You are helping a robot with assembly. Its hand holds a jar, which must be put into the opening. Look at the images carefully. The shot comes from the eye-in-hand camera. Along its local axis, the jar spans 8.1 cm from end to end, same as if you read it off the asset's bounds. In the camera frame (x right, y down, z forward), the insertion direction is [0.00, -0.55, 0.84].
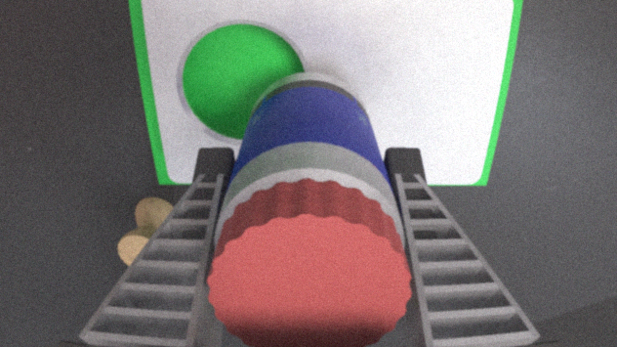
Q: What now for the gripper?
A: Swing the jar's rear end 4.1 degrees further from the camera, pivoting on its leading end. Move the jar 25.0 mm to the left and 9.0 mm nearer to the camera. Then push it straight in.
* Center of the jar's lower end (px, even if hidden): x=309, y=128
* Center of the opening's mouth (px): x=242, y=86
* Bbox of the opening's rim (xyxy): [181, 25, 305, 141]
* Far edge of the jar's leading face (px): x=300, y=174
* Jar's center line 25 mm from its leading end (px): x=309, y=161
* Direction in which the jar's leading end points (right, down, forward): [0.00, -0.49, 0.87]
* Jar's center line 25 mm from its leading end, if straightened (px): x=309, y=167
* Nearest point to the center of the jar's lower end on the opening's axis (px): x=240, y=92
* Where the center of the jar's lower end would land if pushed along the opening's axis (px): x=309, y=120
